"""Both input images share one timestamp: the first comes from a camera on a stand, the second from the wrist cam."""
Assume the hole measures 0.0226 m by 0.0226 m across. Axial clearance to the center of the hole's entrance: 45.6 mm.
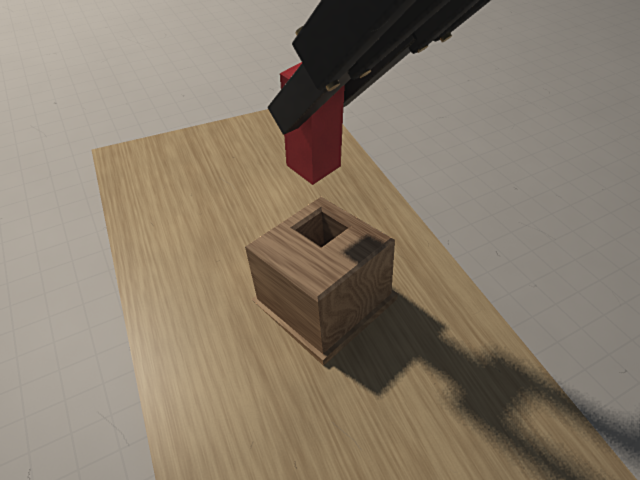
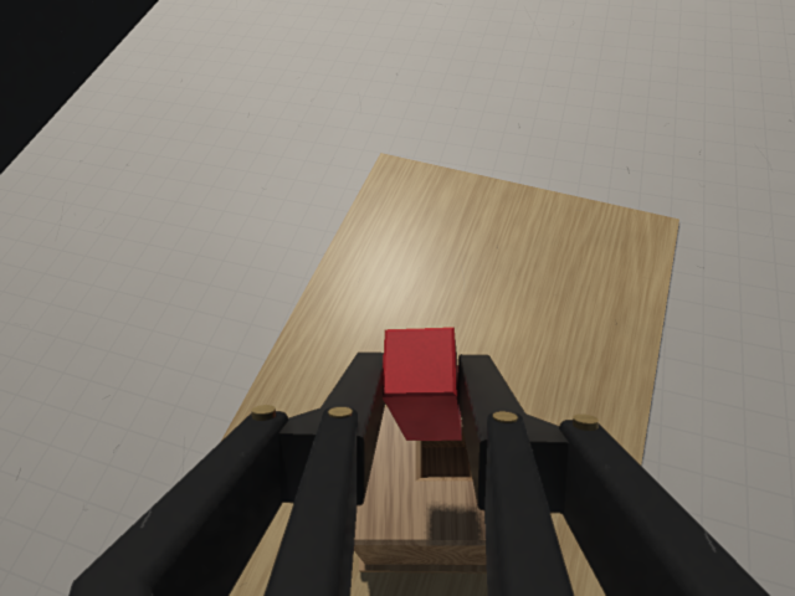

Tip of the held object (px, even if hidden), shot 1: (313, 167)
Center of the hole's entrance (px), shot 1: (321, 226)
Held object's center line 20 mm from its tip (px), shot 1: (313, 136)
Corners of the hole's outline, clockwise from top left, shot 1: (294, 227), (321, 209), (348, 225), (321, 245)
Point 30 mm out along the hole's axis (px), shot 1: (318, 185)
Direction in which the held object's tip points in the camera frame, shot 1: [0.00, 0.62, 0.78]
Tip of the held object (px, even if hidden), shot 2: (433, 413)
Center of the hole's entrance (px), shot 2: (445, 450)
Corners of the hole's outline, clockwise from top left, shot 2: (419, 426), (469, 425), (473, 476), (420, 476)
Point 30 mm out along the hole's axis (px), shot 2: (445, 424)
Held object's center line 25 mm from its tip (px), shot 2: (427, 393)
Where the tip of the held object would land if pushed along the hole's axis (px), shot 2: (436, 455)
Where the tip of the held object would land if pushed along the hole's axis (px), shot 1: (318, 231)
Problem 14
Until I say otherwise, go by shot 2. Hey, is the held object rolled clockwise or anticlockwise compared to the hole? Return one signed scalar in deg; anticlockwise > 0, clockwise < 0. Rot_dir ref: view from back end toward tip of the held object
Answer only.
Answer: -1
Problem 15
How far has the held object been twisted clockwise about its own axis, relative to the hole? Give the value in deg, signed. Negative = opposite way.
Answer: 1
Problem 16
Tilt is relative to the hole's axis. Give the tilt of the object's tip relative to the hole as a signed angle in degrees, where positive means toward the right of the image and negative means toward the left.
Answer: +3°
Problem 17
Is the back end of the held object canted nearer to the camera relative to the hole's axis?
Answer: Yes
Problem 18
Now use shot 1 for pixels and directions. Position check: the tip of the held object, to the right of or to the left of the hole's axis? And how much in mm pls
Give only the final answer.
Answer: 1.8 mm left
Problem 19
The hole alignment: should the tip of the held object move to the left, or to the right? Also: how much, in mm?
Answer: 1.8 mm right
